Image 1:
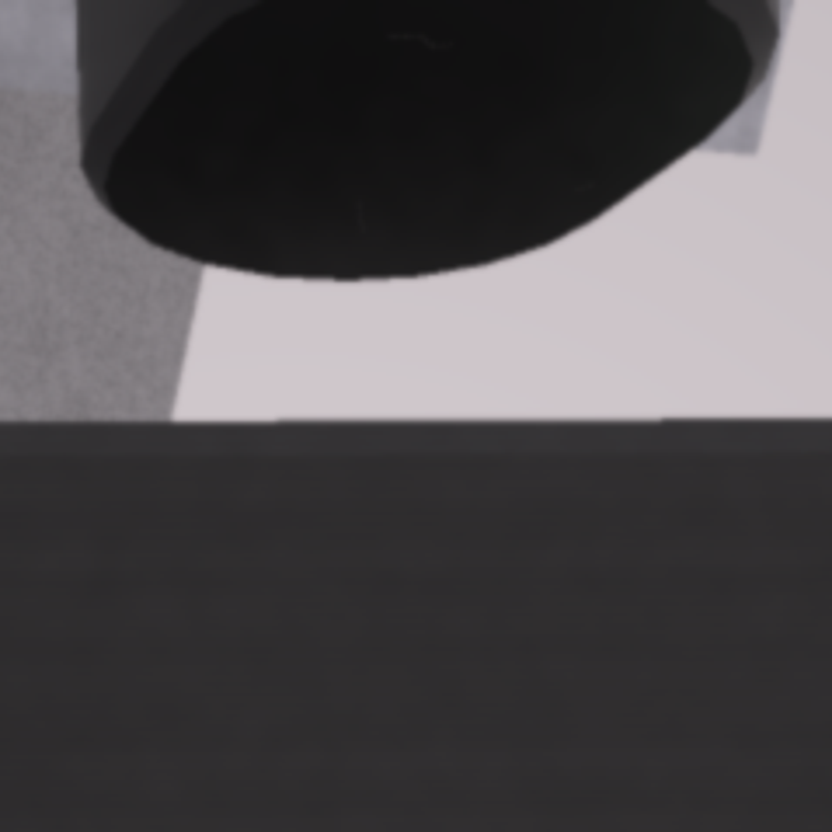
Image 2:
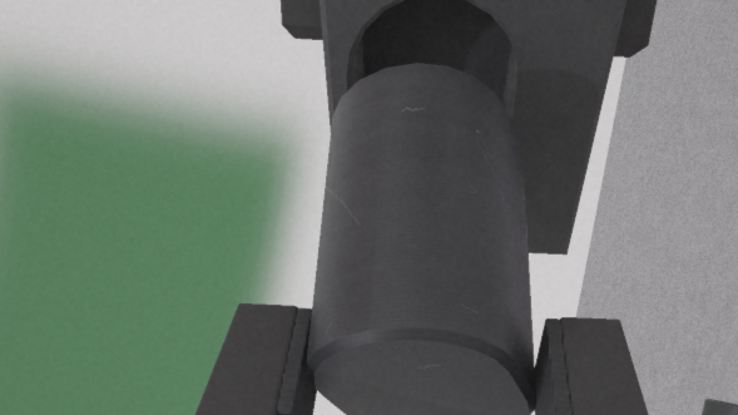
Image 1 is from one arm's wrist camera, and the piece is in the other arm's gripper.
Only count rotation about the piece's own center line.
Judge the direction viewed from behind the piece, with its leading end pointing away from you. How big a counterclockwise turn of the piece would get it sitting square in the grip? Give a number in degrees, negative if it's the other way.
-21
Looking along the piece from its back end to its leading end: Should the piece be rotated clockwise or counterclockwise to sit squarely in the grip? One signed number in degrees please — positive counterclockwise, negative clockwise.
-21
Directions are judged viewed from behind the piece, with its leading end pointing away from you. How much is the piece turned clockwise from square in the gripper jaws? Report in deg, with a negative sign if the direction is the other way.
-21
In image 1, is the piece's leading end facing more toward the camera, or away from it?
Toward
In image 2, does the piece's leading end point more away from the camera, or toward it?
Away
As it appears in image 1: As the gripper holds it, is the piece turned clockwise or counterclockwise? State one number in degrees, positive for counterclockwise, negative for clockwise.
-21
